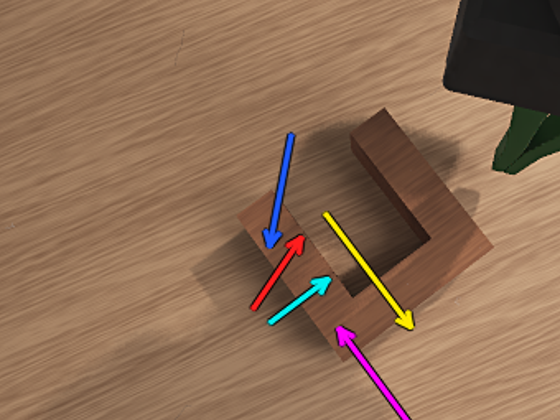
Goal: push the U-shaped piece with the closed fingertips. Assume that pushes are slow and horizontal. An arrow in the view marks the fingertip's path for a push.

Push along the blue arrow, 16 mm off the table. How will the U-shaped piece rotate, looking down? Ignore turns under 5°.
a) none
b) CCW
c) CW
b
